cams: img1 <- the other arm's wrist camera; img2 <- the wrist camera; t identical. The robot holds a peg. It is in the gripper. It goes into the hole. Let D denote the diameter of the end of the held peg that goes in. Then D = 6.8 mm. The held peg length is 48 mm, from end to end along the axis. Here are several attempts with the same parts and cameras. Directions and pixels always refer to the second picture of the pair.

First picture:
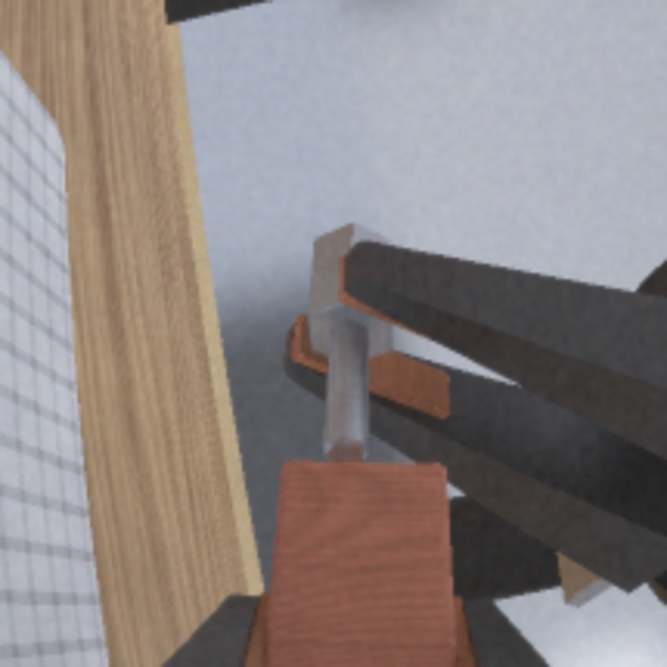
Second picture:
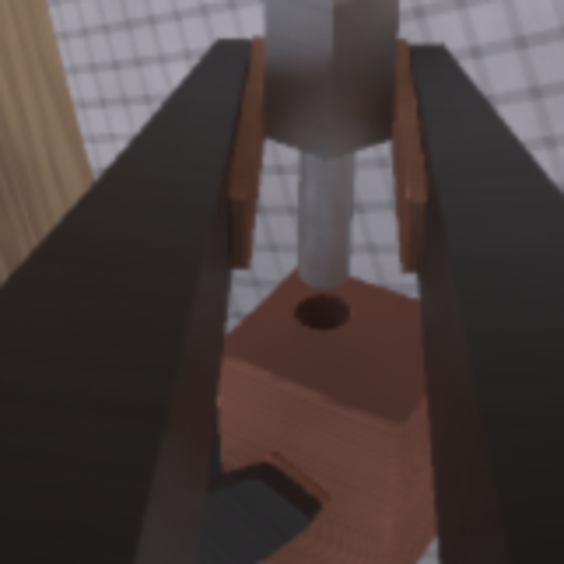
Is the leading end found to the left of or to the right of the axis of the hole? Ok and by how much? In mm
0.0 mm
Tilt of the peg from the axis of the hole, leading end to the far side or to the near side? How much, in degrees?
0.0°

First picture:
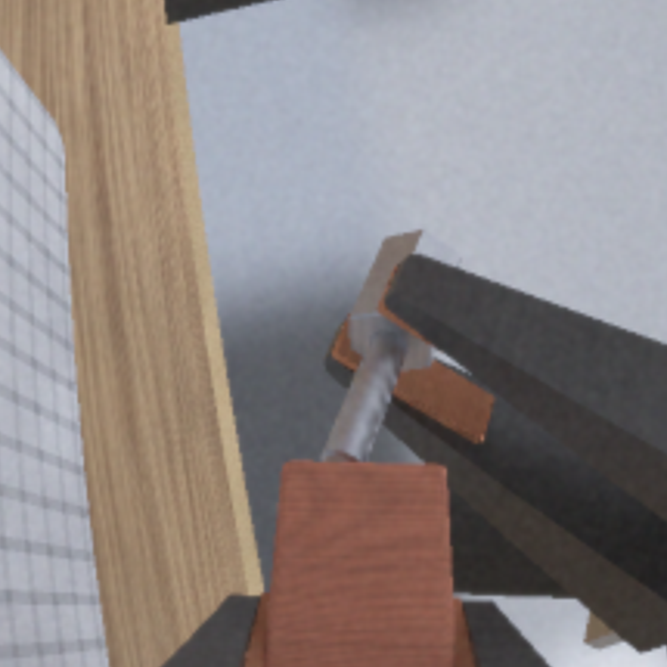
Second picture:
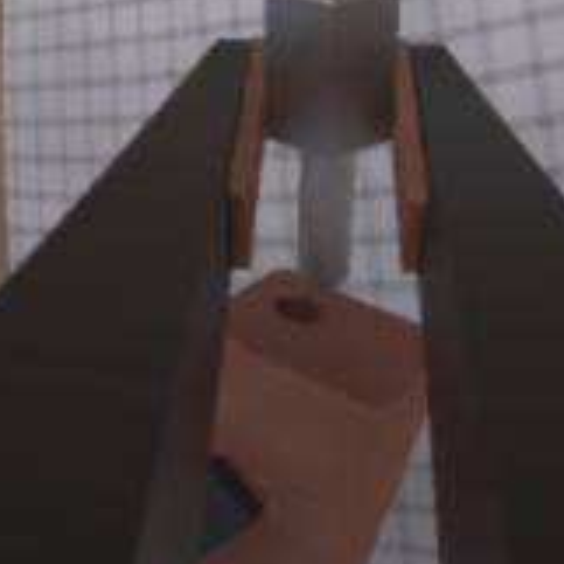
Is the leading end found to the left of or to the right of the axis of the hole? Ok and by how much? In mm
right, 1.8 mm
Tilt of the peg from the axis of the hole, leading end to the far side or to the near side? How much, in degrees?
far side, 14.3°

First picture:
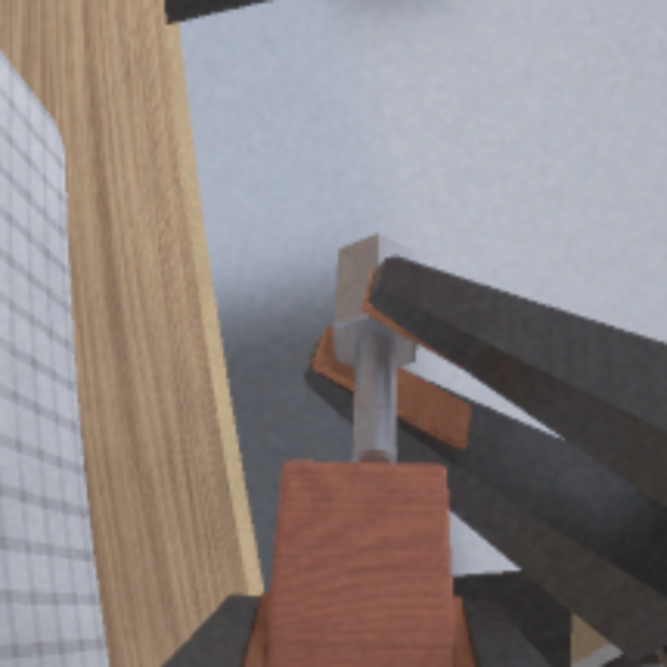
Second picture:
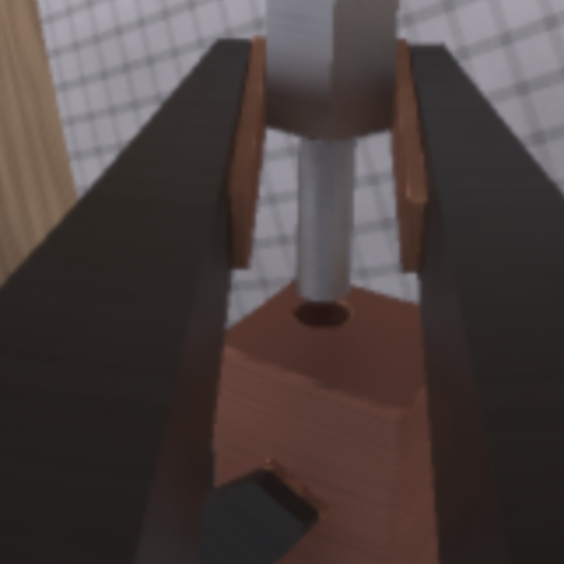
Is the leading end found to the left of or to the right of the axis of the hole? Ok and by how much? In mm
left, 0.1 mm
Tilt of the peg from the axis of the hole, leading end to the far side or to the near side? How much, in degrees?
0.0°
